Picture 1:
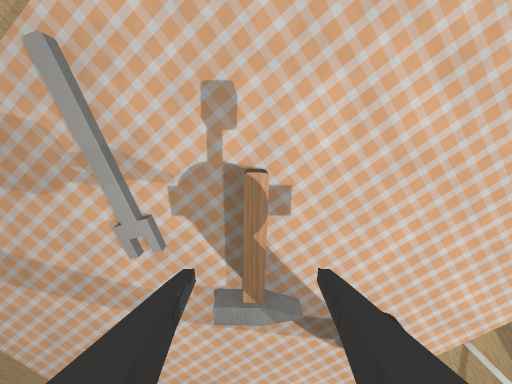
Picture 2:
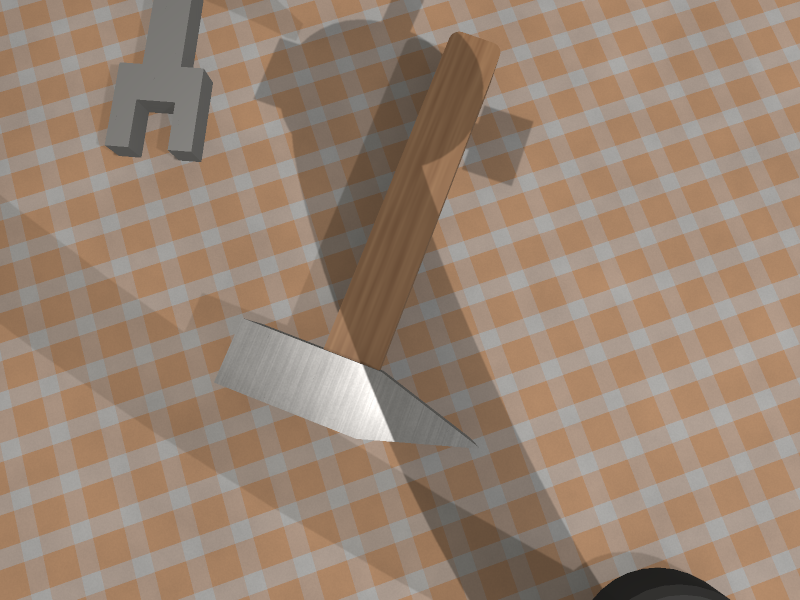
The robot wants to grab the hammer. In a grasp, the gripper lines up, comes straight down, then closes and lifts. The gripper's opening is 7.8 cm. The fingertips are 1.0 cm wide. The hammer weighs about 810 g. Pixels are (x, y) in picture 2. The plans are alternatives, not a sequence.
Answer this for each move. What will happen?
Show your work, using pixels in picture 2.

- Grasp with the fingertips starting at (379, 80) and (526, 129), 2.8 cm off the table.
Way in: clear.
Between the pads: nothing. They close 0.5 cm short of it.
Answer: The fingers miss it, and close on air.

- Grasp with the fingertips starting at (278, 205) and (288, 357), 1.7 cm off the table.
Way in: a finger hits the hammer at (291, 359).
Answer: A finger hits the hammer on the way in.
